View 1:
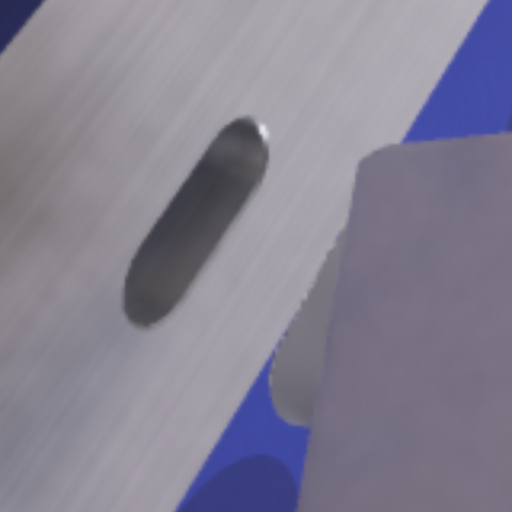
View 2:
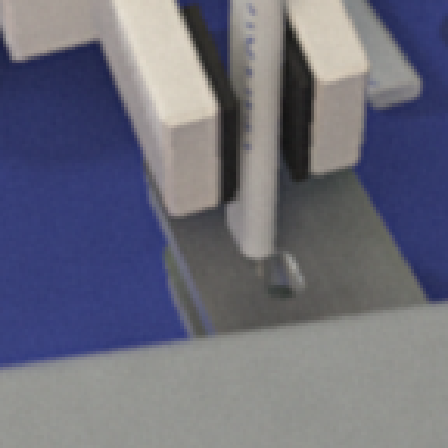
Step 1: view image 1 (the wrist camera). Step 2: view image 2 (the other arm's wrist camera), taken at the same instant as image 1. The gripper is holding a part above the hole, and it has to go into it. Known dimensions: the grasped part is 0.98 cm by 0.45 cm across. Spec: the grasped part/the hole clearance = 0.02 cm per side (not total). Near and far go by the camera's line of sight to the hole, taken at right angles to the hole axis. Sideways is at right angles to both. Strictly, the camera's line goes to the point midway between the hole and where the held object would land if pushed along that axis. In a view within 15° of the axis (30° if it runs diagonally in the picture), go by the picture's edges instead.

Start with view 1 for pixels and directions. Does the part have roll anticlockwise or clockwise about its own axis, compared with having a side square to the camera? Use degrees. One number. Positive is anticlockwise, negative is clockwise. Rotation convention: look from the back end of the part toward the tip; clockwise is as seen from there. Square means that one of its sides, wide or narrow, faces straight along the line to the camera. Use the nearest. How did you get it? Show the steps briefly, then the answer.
Across its tip, its midline runs from (277, 399) to (367, 226)
Square to the camera, that would run from (296, 409) to (349, 214)
So it's rolled about 21° clockwise
So: -21
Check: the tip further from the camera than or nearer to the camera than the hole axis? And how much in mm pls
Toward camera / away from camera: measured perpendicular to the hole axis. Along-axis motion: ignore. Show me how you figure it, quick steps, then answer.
View 1: tip at (323, 309), hole at (199, 220)
View 2: tip at (250, 237), hole at (278, 274)
Let g be the gap along the axis, d the offset away from view 1's camera, and s the offset downward in view 1
s ≈ 1.8 mm
In view 1 it looks 6.6 mm out along the axis: 0.82 g + 0.58 d - 0.01 s = 6.6
In view 2 it looks 5.2 mm out along the axis: 0.77 g - 0.33 d + 0.55 s = 5.2
Solving: g = 6.4 mm, d = 2.3 mm
So: 2.3 mm further
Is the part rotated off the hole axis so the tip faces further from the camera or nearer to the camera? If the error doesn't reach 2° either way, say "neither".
Further
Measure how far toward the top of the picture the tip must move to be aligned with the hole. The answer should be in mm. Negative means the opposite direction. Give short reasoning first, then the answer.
Tip at (323, 309), hole at (199, 220)
Gap along the axis ≈ 6.5 mm
Pushed straight in, it lands at (210, 268)
Its miss has a component of 42.0 px toward the bottom of the picture
Scale that way ≈ 23.39 px/mm
Offset = 42.0 / 23.39 = 1.8 mm
So: 1.8
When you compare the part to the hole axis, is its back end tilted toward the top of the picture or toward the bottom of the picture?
Up
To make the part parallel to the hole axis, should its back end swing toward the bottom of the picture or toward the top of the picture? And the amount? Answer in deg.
6° down
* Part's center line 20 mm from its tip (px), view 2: (254, 111)
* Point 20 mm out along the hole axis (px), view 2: (259, 152)
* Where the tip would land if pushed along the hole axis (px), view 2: (256, 275)
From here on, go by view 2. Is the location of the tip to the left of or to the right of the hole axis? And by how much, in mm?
2.9 mm left
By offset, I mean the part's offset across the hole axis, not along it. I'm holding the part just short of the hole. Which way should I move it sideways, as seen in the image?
Right.
